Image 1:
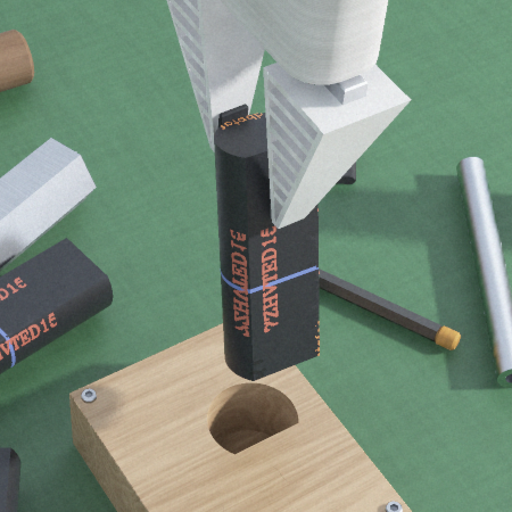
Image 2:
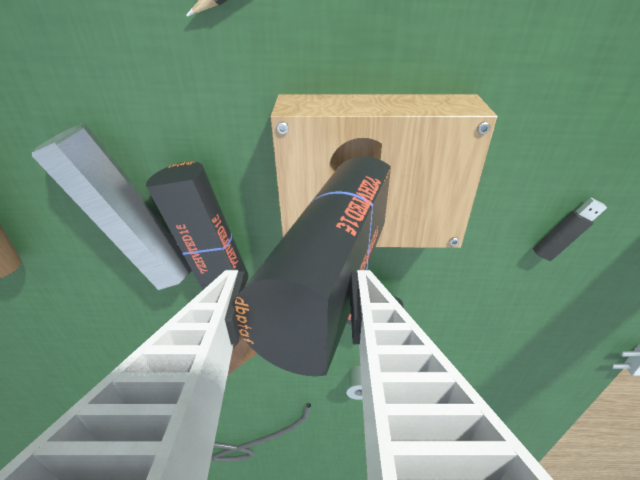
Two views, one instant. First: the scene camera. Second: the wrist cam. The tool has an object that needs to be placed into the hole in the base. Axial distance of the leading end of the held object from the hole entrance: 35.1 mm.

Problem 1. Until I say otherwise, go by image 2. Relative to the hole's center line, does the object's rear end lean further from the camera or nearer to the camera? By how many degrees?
8 deg nearer

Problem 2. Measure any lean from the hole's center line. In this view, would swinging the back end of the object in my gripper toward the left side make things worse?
Yes

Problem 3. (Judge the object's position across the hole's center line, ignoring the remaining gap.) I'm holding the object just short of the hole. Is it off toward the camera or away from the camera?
It's off toward the camera.

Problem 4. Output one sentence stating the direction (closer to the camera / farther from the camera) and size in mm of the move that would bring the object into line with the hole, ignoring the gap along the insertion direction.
Move it 6.0 mm farther from the camera.
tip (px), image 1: (272, 355)
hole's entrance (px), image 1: (252, 419)
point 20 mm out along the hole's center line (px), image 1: (255, 387)
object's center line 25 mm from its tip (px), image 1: (270, 296)
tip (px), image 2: (366, 193)
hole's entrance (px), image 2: (361, 168)
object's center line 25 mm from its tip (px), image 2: (352, 219)
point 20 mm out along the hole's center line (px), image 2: (363, 188)
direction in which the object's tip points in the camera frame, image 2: [0.30, -0.53, 0.79]
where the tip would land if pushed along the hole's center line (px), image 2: (361, 158)
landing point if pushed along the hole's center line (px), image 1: (266, 412)

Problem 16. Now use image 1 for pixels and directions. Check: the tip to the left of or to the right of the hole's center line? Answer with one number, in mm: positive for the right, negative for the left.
4.9

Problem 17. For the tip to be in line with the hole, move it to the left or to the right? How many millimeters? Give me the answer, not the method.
4.9 mm left

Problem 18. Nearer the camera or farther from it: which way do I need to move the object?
Nearer the camera.

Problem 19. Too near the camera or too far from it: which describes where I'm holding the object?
Too far from it.
